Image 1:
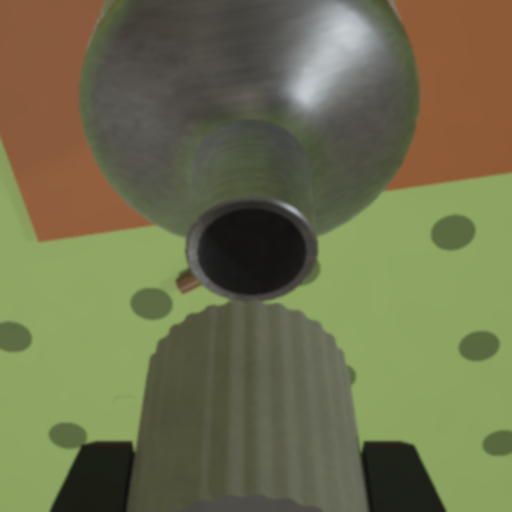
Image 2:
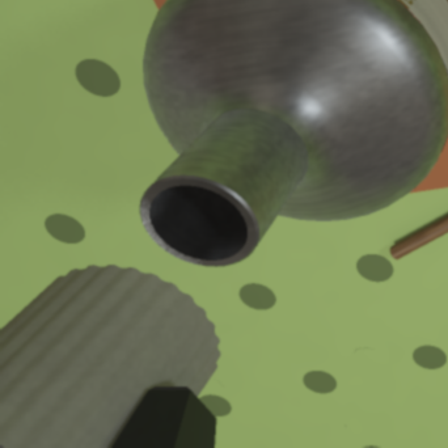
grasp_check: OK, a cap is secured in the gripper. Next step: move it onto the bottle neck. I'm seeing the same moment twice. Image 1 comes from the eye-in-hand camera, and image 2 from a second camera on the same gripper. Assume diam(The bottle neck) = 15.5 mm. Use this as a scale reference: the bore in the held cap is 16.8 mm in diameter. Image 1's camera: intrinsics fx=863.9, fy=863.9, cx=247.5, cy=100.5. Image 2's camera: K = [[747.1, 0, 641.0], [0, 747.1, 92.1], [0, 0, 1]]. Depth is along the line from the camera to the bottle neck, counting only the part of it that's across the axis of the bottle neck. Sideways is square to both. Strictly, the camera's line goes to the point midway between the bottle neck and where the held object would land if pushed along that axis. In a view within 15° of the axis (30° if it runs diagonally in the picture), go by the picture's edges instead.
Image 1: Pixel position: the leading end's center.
(247, 381)
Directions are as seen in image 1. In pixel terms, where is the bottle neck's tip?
(251, 253)
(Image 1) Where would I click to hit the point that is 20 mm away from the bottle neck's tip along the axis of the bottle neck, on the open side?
(253, 385)
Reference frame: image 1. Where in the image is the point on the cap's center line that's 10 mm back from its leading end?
(247, 460)
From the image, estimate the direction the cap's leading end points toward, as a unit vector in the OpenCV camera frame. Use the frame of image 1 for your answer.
[0.00, -0.42, 0.91]
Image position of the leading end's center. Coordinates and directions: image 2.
(131, 334)
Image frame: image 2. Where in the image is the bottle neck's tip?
(198, 224)
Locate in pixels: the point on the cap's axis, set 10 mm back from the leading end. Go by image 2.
(72, 403)
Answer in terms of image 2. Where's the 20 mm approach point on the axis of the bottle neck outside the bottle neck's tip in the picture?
(105, 338)
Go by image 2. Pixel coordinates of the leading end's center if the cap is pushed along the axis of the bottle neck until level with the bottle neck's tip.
(201, 243)
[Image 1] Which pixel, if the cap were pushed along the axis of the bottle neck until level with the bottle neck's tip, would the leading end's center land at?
(247, 276)
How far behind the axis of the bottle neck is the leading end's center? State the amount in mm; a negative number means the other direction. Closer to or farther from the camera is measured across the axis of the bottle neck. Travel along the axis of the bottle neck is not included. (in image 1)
3.4
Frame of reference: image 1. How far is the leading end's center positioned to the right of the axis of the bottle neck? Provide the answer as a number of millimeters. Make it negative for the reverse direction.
-0.6
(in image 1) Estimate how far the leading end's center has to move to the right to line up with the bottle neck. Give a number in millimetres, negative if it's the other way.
0.6
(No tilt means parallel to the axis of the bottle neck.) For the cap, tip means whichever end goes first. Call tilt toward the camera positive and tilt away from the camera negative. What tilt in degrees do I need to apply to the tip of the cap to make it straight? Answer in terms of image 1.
+3°
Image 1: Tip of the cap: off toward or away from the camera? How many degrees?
Away, 3°
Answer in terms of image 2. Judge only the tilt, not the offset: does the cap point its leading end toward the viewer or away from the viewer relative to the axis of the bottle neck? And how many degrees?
2° away
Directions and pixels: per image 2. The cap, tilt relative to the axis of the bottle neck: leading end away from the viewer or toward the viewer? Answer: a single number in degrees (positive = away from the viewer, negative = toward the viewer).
2
